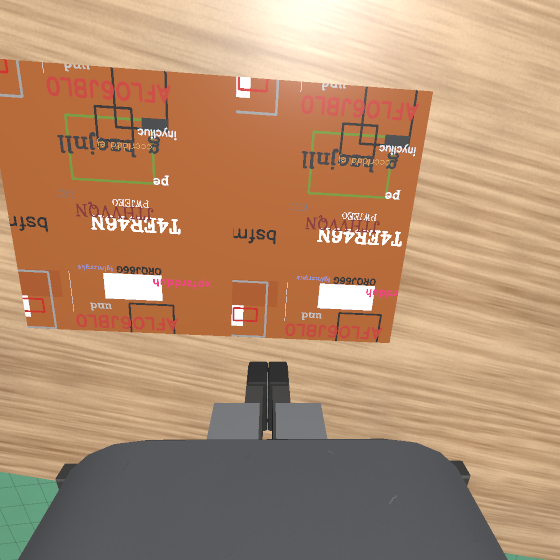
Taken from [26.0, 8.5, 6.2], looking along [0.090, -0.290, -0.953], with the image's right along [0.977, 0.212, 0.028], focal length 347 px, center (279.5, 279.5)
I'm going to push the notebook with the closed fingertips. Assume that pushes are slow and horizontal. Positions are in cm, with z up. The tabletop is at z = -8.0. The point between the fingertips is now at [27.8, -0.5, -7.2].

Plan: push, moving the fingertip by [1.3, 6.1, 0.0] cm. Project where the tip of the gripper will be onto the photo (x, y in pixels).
[329, 260]

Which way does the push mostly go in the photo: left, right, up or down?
up

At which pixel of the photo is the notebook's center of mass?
[215, 217]

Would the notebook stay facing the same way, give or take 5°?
No
